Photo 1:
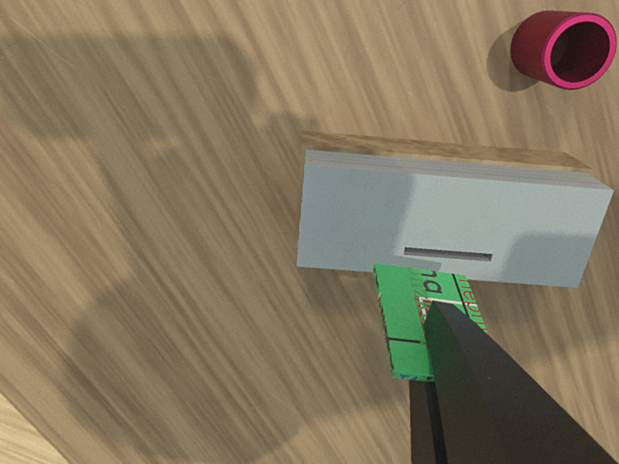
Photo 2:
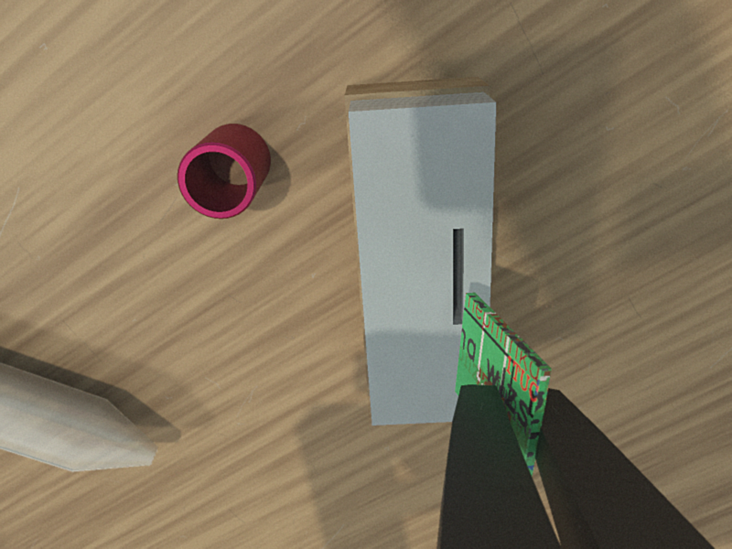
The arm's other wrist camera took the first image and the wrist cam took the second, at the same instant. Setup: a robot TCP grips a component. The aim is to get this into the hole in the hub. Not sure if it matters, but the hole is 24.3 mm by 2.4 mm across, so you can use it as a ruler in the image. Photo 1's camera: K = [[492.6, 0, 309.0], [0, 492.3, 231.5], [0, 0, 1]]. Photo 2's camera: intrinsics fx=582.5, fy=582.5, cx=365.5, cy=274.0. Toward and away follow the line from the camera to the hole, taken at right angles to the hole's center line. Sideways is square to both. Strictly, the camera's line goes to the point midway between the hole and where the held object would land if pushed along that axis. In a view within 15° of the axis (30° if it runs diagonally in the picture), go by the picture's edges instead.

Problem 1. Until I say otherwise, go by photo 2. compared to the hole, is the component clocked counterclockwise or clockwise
clockwise
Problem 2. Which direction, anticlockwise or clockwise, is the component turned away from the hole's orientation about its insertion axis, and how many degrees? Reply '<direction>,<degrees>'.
clockwise,7
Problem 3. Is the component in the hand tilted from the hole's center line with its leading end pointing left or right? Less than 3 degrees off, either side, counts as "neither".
left
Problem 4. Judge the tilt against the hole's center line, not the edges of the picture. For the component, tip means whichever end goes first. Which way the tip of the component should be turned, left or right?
It should be turned to the right.
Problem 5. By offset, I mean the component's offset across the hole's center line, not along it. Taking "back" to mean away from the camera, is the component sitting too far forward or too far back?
too far back
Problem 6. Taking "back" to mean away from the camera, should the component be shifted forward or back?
forward
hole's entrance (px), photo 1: [448, 254]
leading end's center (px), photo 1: [419, 271]
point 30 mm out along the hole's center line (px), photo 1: [481, 318]
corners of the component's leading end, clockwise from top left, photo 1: [374, 262], [465, 274], [462, 280], [372, 268]
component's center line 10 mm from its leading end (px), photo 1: [427, 300]
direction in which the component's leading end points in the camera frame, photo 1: [-0.02, -0.63, 0.78]
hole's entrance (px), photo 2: [458, 278]
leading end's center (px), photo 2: [464, 342]
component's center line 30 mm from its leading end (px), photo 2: [529, 424]
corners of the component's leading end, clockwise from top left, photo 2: [465, 292], [474, 292], [463, 389], [454, 390]
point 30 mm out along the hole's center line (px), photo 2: [480, 350]
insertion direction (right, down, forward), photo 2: [0.01, -0.43, 0.90]
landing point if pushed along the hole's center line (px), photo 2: [457, 317]
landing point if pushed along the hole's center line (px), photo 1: [411, 251]
